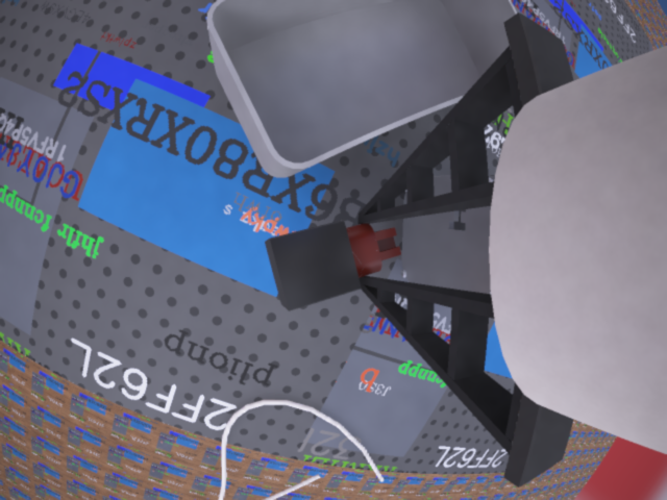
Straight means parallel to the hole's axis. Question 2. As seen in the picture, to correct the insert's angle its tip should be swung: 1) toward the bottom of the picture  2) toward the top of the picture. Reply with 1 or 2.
1
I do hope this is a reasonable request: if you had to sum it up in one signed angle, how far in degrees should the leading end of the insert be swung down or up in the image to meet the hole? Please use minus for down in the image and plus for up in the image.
-13°
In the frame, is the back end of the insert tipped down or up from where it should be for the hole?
down
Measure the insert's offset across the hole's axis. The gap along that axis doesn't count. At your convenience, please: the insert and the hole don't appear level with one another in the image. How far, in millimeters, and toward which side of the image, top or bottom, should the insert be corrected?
Toward the top, 12.2 mm
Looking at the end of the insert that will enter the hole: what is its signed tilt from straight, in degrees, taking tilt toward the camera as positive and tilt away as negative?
-3°
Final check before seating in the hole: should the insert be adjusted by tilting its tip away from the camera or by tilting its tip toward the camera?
It should be adjusted by tilting its tip 3° toward the camera.
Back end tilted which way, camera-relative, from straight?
Toward the camera.
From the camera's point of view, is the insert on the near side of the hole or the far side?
The far side.
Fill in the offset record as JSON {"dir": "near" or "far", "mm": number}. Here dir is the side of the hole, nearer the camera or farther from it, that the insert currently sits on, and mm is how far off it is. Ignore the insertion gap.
{"dir": "far", "mm": 14.0}
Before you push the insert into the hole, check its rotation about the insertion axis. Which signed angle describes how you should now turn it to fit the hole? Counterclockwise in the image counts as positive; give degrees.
-10°
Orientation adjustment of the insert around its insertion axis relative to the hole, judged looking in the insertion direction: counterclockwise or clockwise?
clockwise
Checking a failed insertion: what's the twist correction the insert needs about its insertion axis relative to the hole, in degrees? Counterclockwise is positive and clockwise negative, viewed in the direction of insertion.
-10°
